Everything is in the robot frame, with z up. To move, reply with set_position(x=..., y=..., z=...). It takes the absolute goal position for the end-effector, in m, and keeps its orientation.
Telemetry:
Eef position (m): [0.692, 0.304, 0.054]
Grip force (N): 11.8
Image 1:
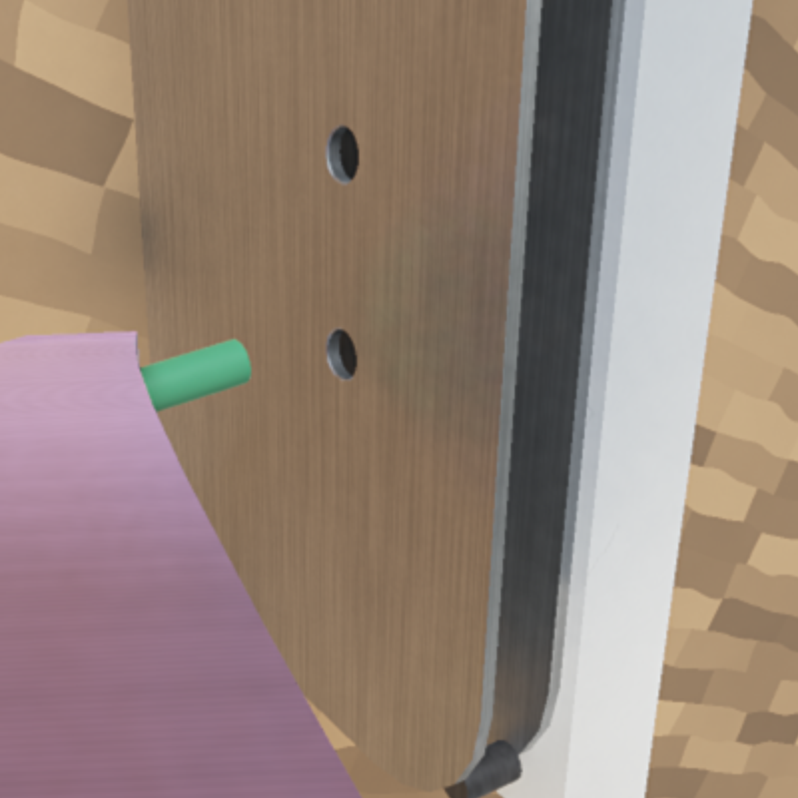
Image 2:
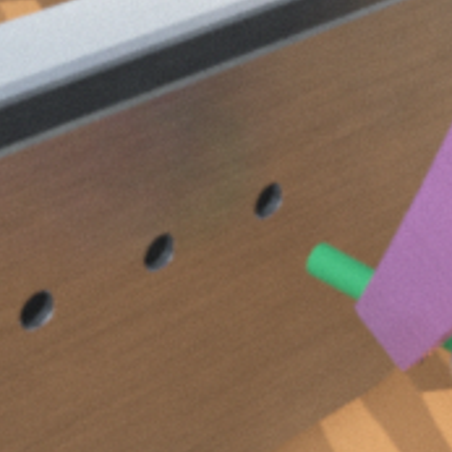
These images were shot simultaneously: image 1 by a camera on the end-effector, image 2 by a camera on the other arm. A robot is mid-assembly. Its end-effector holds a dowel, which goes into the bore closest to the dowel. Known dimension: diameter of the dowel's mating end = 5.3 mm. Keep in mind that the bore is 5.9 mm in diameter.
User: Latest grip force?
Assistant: 11.8 N
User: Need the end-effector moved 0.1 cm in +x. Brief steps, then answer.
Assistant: Now at [0.692, 0.304, 0.054]
Move by [0.001, 0.000, 0.000]
x: 0.692 + 0.001 = 0.693
y: 0.304 + 0.000 = 0.304
z: 0.054 + 0.000 = 0.054
So: set_position(x=0.693, y=0.304, z=0.054)
